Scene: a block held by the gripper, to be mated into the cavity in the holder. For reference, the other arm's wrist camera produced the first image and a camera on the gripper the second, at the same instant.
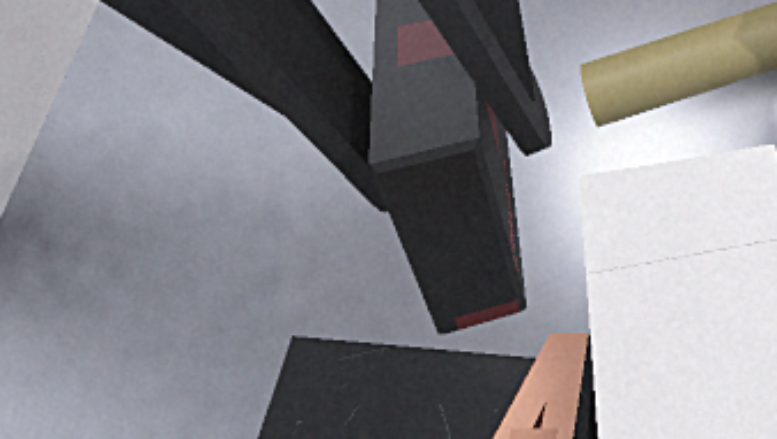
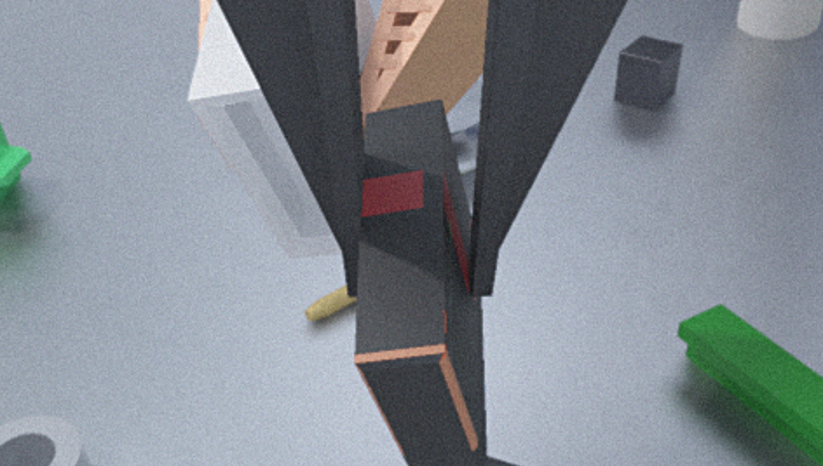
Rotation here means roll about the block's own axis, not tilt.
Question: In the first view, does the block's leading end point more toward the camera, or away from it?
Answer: toward
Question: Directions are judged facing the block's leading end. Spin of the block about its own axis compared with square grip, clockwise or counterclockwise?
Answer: clockwise
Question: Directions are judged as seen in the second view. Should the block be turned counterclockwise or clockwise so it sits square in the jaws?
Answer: clockwise
